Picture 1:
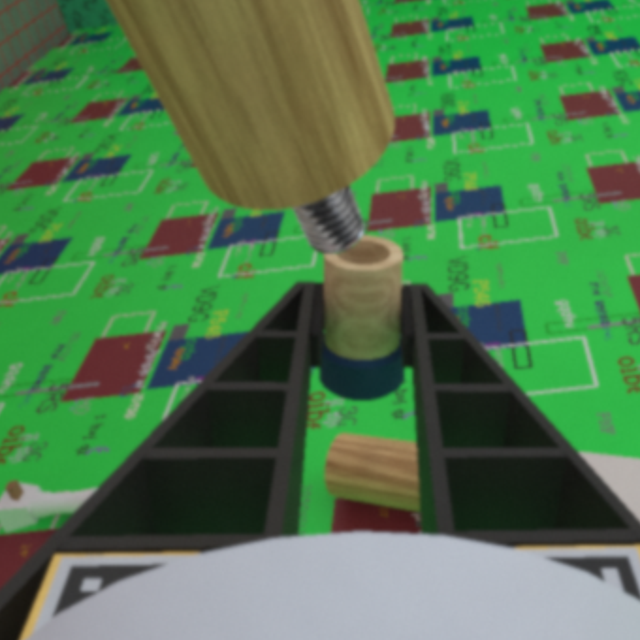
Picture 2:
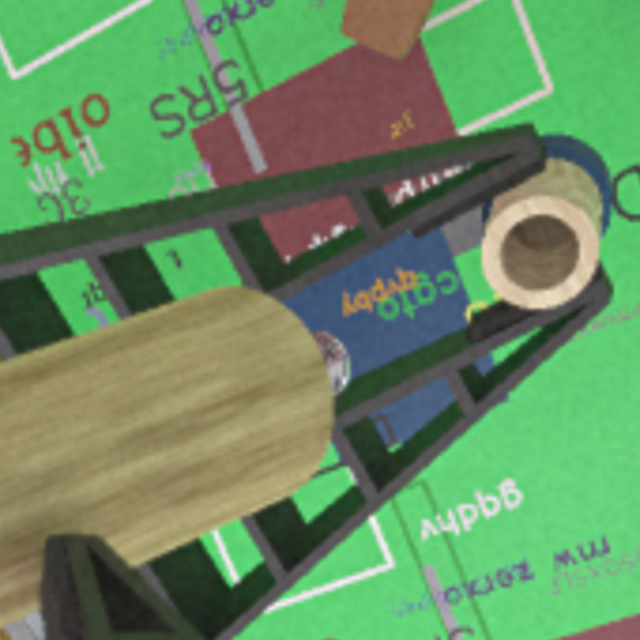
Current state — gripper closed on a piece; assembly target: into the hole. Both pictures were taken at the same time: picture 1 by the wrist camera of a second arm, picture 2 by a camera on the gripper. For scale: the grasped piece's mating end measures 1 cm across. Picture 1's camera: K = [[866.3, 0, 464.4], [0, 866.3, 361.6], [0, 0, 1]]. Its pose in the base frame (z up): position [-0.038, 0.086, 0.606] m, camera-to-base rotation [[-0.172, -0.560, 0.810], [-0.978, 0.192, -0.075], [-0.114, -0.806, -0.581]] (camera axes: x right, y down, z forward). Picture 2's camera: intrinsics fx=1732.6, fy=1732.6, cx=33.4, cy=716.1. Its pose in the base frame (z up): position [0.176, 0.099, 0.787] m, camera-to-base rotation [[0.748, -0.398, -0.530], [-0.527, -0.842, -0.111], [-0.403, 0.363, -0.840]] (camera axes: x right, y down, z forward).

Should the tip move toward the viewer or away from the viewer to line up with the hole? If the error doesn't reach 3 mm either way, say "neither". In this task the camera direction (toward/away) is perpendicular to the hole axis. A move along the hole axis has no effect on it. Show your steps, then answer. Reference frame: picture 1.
Picture 1: tip at (337, 234), hole at (363, 252)
Picture 2: tip at (322, 363), hole at (539, 253)
Let g be the gap along the axis, d the offset away from picture 1's camera, and s the offset to the right in picture 1
s ≈ -4.8 mm
In picture 1 it looks 2.9 mm out along the axis: 0.9 g + 0.44 d + 0.01 s = 2.9
In picture 2 it looks -27.5 mm across the axis (right is positive): 0.82 d + 0.57 s = -27.5
Solving: g = 18.0 mm, d = -30.2 mm
Answer: away

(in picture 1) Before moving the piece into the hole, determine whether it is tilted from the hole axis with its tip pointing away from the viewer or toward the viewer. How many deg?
away, 19°

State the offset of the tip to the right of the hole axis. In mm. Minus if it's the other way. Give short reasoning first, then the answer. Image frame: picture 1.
Tip at (337, 234), hole at (363, 252)
Gap along the axis ≈ 18.1 mm
Pushed straight in, it lands at (337, 327)
Its miss has a component of 25.1 px to the left
Scale that way ≈ 5.23 px/mm
Offset = 25.1 / 5.23 = 4.8 mm
Answer: -4.8

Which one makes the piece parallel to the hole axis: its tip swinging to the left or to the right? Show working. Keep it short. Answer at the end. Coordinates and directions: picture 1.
Tip at (337, 234)
30 mm back along its center line: (273, 83)
If it were straight, that would be at (335, 48)
The difference has a component of 59.4 px to the left
At about 7.08 px/mm, that's 59.4 / 7.08 = 8.4 mm
Its tail end leans asin(8.4 / 30) = 16° that way, so its tip points to the right
Answer: left
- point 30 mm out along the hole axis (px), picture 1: (364, 108)
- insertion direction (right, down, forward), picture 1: [-0.07, 0.83, 0.55]
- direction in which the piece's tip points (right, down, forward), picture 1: [0.18, 0.58, 0.79]
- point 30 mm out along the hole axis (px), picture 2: (528, 321)
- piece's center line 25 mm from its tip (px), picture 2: (220, 405)
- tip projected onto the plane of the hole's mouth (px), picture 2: (340, 322)

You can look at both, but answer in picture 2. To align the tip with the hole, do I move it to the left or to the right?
right

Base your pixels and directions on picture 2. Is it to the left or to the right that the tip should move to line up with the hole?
right
